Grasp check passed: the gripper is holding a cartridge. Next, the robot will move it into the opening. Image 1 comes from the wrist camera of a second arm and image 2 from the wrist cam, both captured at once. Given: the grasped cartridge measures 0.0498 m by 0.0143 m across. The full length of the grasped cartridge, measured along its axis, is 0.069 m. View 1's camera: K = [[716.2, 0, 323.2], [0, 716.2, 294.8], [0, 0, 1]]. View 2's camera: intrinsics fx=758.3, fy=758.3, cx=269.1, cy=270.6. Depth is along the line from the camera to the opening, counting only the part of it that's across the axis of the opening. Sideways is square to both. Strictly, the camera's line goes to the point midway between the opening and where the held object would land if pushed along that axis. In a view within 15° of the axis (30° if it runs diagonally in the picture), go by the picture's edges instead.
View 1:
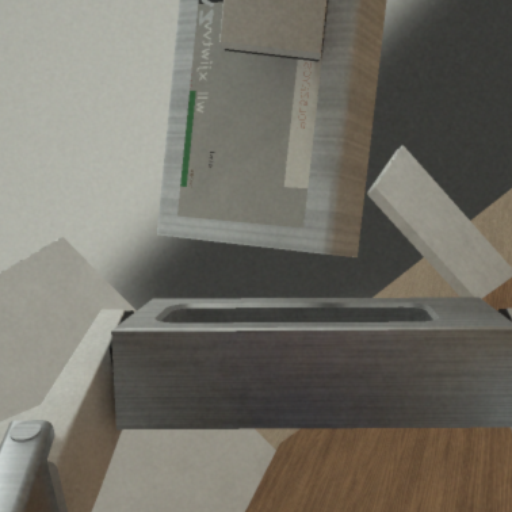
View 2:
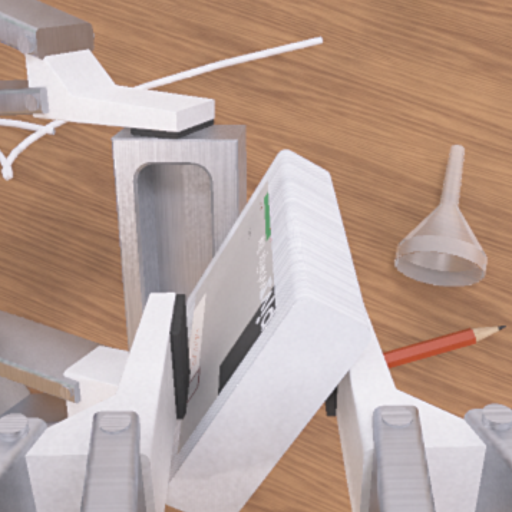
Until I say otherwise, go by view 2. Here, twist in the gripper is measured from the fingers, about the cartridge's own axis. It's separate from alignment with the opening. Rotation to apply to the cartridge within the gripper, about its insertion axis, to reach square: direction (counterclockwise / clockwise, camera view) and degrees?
counterclockwise, 31°
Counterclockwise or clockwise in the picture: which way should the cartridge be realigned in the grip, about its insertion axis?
counterclockwise
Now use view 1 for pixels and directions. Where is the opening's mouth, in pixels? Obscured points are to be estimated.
(298, 311)
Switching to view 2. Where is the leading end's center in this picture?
(255, 242)
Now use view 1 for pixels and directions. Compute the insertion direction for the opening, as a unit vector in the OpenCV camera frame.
[0.00, 0.99, 0.17]
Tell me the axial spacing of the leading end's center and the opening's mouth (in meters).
0.0115 m
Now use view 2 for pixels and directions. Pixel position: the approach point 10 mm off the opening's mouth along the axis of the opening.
(169, 278)
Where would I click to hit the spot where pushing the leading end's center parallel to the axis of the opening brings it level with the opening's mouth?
(260, 227)
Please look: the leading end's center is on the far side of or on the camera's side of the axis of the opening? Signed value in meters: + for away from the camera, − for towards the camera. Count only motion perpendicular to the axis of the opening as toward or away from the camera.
-0.0188
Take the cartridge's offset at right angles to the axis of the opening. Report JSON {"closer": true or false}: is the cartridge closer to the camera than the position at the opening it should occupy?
{"closer": true}
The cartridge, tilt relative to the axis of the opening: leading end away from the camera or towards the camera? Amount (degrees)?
towards, 4 deg
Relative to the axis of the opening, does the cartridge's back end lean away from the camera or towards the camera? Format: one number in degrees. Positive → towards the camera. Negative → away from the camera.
-4
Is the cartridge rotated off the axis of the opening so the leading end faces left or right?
left
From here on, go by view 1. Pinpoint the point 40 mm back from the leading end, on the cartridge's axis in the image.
(271, 73)
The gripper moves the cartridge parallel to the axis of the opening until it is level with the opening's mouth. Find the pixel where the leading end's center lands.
(254, 293)
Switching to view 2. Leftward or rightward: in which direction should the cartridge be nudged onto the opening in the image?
Leftward
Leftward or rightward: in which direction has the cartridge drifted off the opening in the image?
Rightward
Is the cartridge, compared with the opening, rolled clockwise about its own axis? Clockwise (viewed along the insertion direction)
yes
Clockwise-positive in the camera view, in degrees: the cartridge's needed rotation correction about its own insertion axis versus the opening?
-31°
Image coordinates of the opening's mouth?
(177, 264)
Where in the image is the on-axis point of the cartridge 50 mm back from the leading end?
(258, 358)
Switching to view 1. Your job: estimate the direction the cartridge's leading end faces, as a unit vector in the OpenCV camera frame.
[-0.11, 0.99, 0.06]
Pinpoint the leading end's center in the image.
(253, 245)
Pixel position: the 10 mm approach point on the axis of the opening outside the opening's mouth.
(297, 263)
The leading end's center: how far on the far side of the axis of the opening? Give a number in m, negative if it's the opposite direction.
0.0234
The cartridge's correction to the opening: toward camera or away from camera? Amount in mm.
Toward camera, 23.4 mm.
